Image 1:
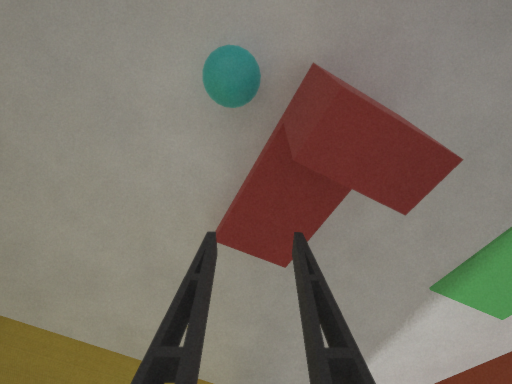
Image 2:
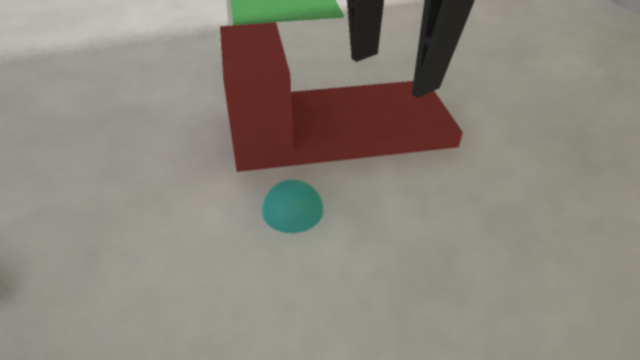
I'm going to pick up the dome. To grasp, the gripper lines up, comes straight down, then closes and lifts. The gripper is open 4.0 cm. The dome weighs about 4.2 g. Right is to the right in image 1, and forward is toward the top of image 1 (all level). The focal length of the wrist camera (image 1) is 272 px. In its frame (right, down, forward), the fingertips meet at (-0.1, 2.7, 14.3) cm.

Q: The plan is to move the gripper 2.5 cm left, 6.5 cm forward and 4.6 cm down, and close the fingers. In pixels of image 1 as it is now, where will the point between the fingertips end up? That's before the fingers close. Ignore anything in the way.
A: (207, 94)

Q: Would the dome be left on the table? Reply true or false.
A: true

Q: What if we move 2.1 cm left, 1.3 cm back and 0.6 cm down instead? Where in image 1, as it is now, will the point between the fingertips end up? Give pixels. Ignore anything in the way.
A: (217, 253)

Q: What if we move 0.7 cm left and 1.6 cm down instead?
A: (242, 223)
